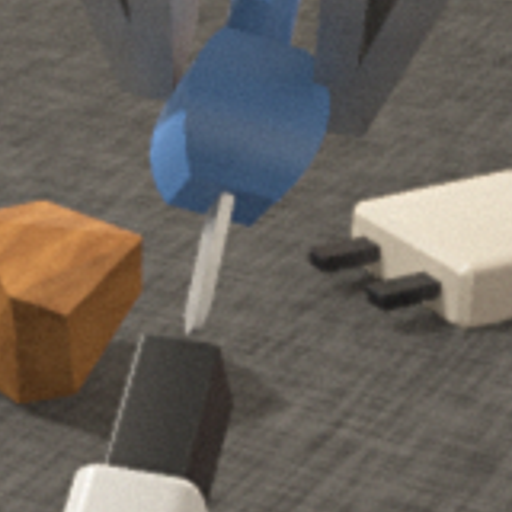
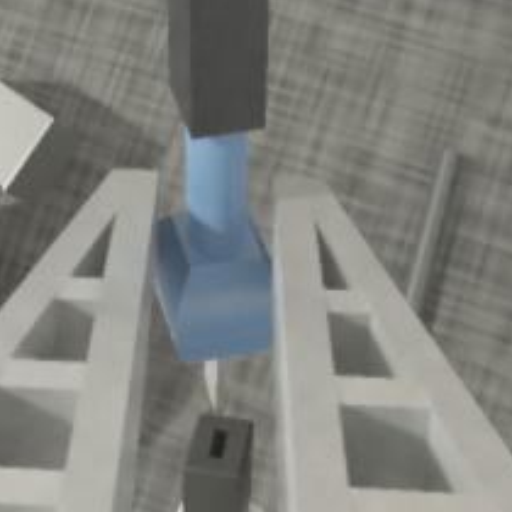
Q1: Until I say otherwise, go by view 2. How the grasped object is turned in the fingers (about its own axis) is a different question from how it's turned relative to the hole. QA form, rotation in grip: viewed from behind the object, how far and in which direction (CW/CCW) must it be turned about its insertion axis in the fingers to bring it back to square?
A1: 16° CW
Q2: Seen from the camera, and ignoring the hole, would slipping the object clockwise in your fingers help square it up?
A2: Yes
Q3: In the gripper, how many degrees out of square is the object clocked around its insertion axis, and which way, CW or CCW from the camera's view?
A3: 16° CCW
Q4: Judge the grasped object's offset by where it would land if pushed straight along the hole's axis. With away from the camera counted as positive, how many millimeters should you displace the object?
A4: -1.5 mm
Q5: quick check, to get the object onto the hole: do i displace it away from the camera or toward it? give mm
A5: toward the camera, 1.5 mm
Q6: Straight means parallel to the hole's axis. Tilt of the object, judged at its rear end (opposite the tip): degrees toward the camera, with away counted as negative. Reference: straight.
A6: 13°
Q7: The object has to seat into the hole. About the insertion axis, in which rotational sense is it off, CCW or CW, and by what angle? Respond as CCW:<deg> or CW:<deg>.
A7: CCW:24
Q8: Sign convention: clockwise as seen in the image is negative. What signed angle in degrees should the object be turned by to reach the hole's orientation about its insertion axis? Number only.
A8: -24
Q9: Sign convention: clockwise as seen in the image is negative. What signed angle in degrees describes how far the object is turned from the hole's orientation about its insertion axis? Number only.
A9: 24
